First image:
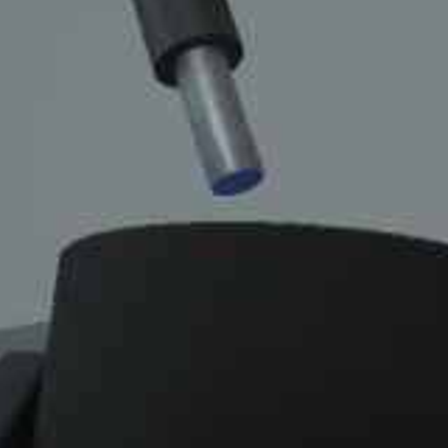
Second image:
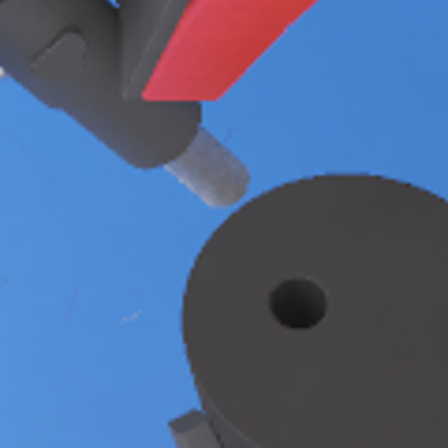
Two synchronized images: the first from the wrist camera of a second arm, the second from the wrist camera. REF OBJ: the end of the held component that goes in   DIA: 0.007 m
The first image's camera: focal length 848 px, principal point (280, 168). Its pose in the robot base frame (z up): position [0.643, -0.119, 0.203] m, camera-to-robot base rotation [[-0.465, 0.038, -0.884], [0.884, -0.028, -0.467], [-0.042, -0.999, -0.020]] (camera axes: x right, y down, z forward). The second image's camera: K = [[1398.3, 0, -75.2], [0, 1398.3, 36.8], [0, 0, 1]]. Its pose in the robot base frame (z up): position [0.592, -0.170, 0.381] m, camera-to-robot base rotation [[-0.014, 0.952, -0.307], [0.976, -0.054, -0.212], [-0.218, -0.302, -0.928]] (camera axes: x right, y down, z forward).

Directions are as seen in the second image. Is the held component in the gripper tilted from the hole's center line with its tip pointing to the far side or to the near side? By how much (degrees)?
far side, 1°
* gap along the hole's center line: 14.0 mm
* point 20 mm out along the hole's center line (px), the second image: (288, 227)
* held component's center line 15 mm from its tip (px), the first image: (205, 80)
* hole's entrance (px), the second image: (298, 302)
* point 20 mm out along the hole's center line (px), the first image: (255, 98)
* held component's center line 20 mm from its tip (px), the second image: (148, 115)
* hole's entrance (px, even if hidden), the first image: (243, 281)
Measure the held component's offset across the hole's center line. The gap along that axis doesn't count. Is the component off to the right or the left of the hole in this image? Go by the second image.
The left
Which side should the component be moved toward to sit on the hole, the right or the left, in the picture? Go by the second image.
right
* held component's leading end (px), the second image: (226, 184)
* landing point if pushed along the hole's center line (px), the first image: (229, 299)
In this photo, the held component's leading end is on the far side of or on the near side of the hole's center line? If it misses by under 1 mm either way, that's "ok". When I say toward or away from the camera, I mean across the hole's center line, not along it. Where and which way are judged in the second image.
far side
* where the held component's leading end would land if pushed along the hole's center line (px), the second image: (236, 236)
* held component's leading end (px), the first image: (238, 183)
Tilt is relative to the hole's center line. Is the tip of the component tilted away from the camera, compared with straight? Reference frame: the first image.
No
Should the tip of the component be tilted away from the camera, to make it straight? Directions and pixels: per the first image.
Yes
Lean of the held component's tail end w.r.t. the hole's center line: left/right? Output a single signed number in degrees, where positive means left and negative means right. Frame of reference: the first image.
20
